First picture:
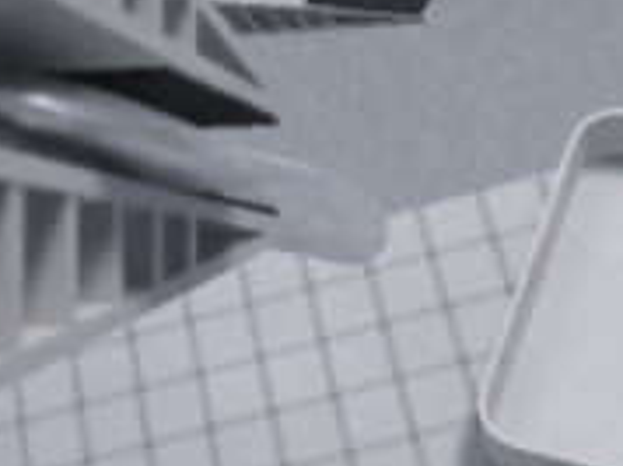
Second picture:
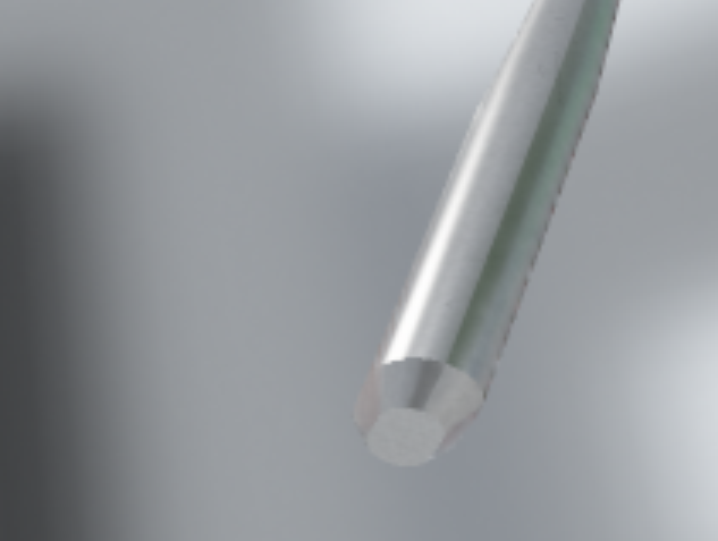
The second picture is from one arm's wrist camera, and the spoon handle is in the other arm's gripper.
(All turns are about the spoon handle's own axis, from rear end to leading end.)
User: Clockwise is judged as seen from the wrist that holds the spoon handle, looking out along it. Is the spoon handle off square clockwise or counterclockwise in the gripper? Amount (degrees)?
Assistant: 15° clockwise

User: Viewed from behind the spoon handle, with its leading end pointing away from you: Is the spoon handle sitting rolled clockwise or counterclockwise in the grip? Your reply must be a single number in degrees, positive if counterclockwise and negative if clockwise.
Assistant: -15

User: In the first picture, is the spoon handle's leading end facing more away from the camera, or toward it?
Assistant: Away

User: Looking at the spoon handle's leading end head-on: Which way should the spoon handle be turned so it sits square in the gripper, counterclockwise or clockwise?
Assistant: Clockwise
